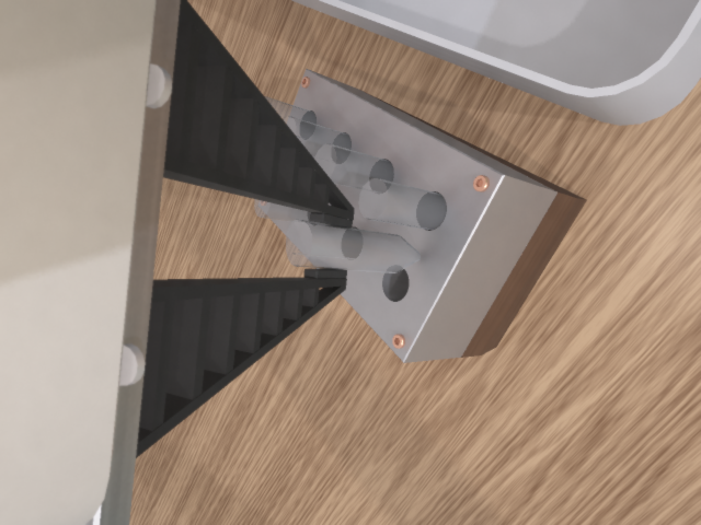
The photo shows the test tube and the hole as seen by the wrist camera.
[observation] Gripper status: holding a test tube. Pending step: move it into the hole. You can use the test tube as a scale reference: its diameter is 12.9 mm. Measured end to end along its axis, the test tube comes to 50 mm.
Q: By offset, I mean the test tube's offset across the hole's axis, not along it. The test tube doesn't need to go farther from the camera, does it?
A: Yes, it does.
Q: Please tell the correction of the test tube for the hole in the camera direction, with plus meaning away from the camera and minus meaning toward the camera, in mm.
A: +10.8 mm
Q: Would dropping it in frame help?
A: Yes
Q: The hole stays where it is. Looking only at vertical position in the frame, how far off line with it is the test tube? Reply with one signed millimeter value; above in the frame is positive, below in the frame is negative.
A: +10.1 mm
